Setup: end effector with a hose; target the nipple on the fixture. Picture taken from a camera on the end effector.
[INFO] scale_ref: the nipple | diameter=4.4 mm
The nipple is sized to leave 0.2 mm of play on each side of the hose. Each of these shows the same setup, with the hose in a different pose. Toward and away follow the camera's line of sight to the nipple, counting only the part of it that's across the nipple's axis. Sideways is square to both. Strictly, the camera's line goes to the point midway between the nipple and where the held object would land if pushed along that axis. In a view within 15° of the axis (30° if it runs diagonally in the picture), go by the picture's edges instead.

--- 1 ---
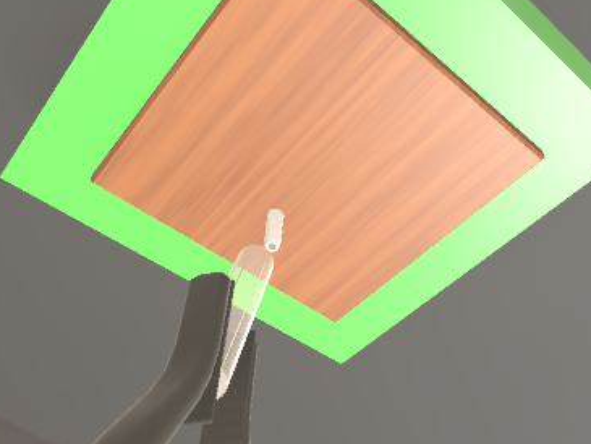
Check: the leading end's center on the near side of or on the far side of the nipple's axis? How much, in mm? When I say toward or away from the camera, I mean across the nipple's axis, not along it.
1.8 mm to the far side
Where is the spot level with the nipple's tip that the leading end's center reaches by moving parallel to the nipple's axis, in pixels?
(257, 250)

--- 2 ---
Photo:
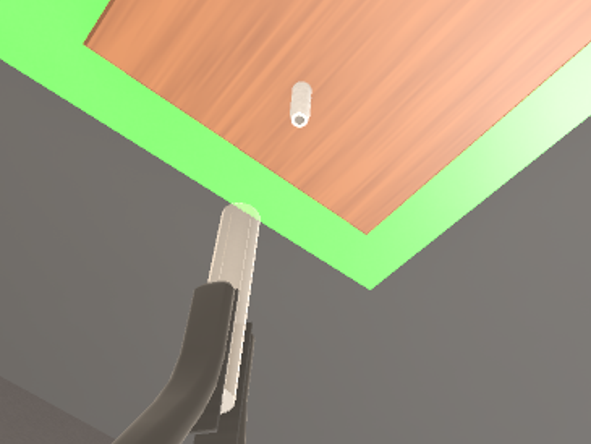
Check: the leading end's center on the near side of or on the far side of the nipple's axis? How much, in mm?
28.1 mm to the far side
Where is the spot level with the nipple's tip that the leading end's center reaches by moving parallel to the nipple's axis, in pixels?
(241, 216)

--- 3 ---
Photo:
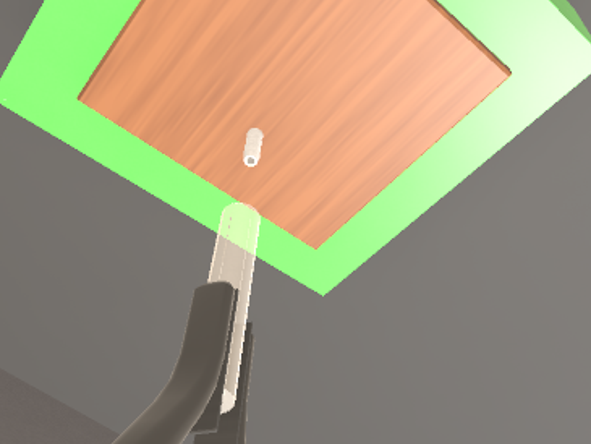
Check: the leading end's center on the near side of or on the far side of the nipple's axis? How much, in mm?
0.0 mm
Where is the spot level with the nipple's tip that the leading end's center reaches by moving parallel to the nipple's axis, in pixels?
(250, 160)

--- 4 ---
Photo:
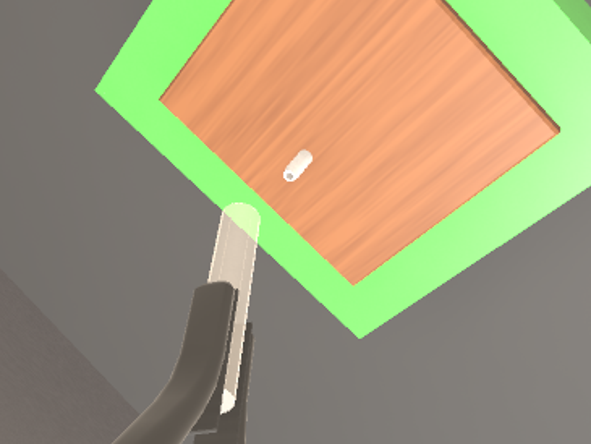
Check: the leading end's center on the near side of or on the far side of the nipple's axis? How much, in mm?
2.6 mm to the near side
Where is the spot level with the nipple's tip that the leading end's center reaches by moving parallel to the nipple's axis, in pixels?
(287, 164)

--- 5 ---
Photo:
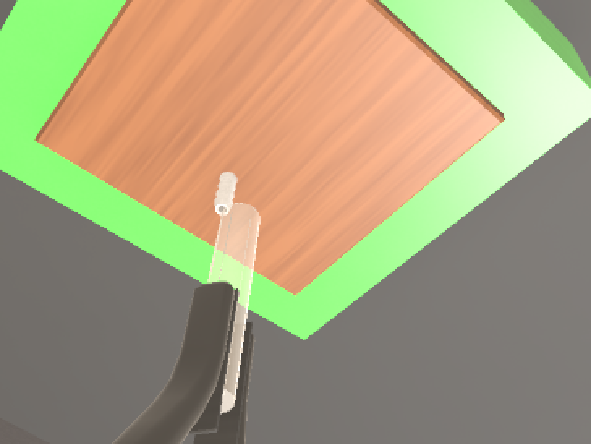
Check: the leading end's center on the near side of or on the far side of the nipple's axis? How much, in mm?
2.3 mm to the near side
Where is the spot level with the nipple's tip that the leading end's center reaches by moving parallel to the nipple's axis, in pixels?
(242, 205)

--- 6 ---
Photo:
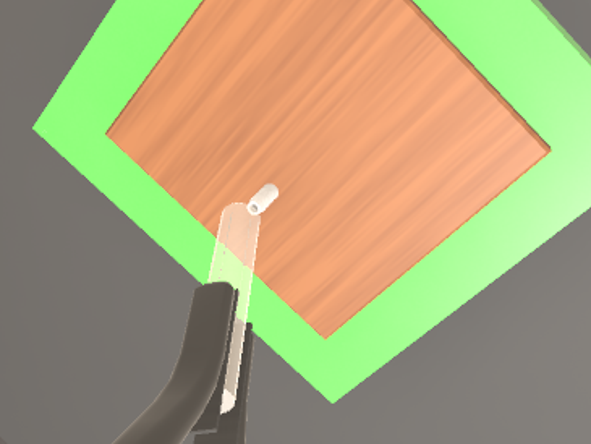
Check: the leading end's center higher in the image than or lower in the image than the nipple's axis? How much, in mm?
0.2 mm lower
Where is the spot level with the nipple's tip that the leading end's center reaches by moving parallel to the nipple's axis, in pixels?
(249, 208)

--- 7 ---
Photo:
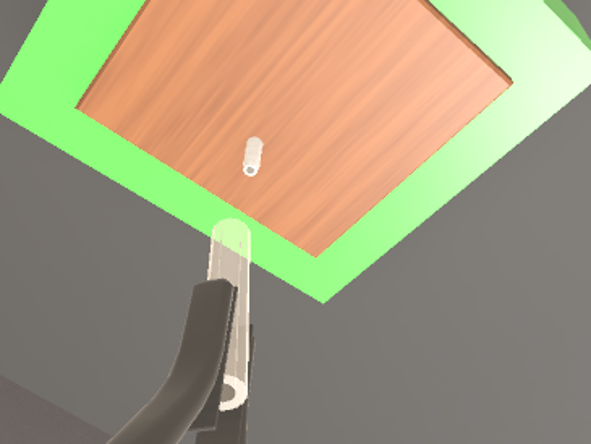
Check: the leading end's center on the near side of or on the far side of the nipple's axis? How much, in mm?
4.2 mm to the far side
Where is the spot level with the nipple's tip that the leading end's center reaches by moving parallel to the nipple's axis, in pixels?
(240, 181)

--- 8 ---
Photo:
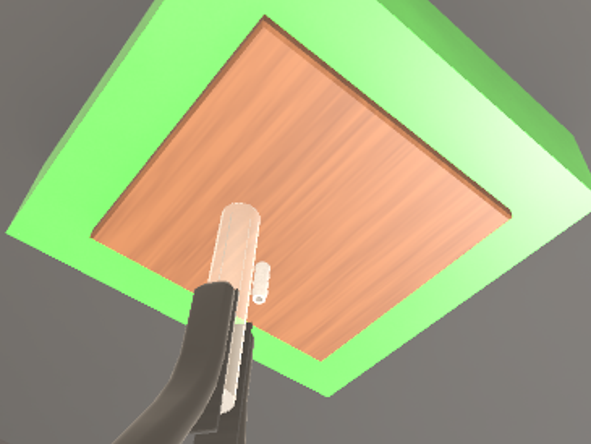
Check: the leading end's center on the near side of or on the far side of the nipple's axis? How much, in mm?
29.4 mm to the near side
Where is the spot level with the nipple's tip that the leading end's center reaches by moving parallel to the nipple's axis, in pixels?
(242, 210)
